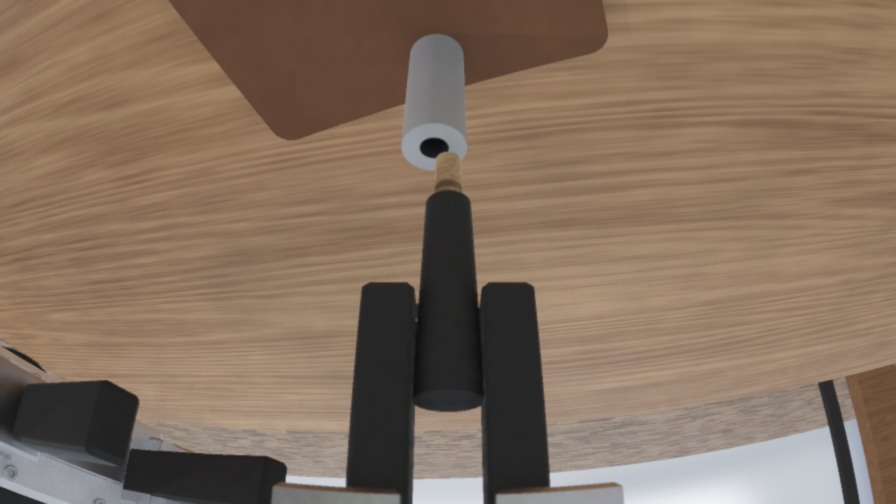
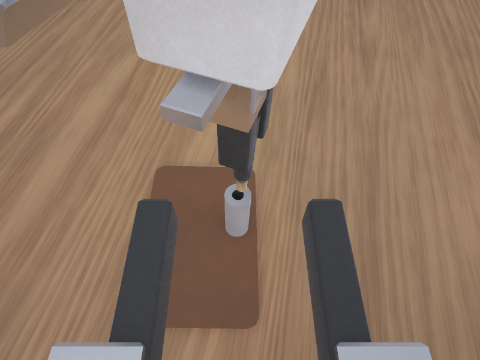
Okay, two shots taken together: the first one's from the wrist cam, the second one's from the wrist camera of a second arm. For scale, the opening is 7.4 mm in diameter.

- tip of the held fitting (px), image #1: (448, 160)
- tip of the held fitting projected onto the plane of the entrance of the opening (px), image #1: (448, 150)
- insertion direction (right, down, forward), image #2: [-0.02, 0.57, 0.82]
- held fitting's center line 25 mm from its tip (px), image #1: (448, 242)
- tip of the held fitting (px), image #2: (241, 187)
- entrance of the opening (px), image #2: (237, 194)
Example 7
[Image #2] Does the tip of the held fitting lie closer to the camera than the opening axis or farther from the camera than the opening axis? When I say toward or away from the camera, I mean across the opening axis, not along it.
farther
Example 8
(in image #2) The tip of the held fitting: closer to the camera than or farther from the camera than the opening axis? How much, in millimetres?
3.1 mm farther
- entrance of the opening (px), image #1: (434, 148)
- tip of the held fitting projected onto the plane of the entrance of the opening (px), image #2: (241, 190)
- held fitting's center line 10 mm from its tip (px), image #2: (242, 178)
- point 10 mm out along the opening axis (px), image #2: (238, 185)
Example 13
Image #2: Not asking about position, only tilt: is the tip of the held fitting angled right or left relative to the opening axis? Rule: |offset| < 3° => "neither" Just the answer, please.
neither
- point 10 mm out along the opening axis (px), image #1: (433, 177)
